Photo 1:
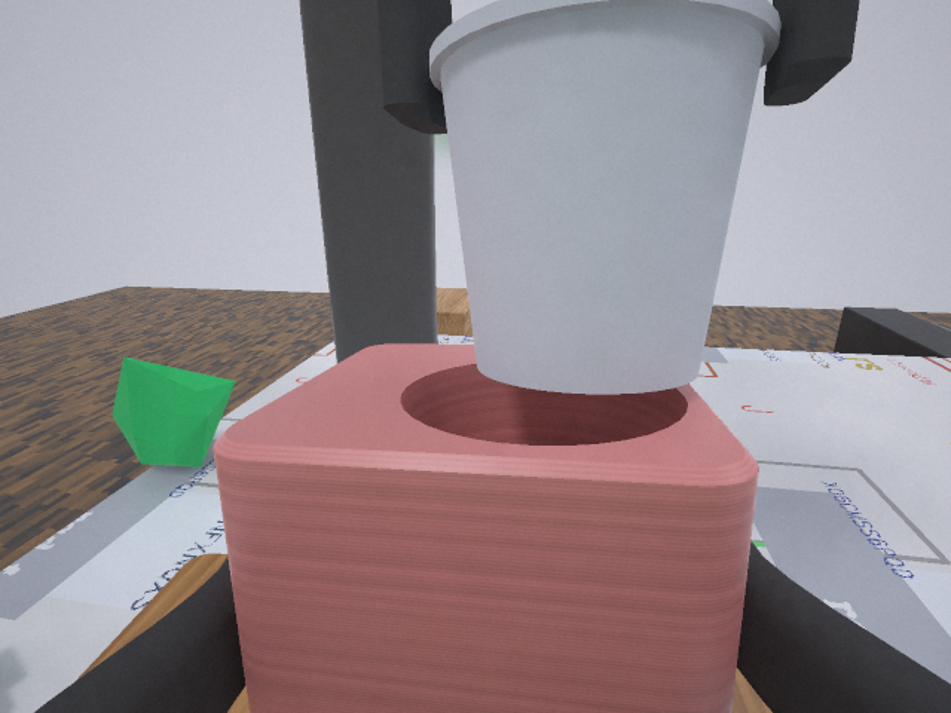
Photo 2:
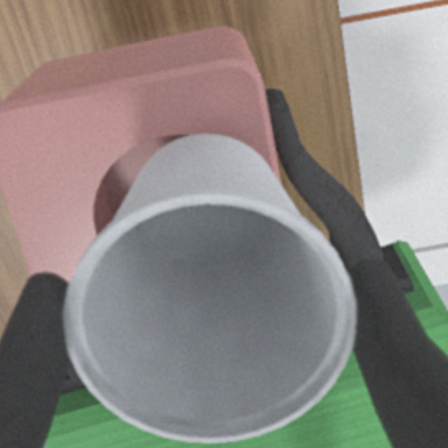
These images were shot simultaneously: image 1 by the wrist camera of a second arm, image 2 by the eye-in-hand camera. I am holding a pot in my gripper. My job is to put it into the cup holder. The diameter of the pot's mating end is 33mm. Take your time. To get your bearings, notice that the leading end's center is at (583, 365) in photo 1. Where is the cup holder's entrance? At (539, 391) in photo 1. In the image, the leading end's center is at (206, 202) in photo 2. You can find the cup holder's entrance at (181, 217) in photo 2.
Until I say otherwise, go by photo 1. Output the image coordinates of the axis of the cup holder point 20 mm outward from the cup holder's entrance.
(541, 256)

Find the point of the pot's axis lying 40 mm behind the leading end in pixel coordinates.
(591, 85)

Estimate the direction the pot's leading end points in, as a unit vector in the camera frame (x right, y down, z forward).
[0.01, 0.98, 0.20]

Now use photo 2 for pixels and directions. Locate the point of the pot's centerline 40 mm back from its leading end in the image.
(209, 313)

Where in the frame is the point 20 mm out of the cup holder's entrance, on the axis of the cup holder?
(179, 265)

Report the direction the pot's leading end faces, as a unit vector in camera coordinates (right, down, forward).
[-0.01, -0.28, 0.96]

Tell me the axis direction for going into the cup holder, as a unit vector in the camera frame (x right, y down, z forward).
[-0.01, -0.30, 0.95]

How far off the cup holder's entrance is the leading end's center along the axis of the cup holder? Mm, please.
3 mm

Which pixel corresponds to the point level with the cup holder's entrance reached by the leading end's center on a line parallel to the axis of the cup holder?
(205, 196)

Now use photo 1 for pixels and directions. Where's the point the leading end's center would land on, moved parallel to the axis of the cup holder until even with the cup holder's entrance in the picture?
(582, 385)

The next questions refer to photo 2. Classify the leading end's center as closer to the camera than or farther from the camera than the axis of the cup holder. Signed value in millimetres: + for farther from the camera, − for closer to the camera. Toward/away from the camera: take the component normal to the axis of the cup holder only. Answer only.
-6

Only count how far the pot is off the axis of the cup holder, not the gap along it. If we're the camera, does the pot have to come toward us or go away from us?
away from us

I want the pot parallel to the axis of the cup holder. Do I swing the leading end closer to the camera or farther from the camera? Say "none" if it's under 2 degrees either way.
none

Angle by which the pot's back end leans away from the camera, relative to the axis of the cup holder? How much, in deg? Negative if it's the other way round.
-1.3

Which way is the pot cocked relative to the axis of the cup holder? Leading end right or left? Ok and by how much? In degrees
right, 0.3 degrees

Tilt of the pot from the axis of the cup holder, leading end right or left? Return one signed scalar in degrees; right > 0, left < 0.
0.3

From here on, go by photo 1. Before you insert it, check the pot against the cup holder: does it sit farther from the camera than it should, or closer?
Farther

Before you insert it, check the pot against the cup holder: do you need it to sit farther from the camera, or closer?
Closer
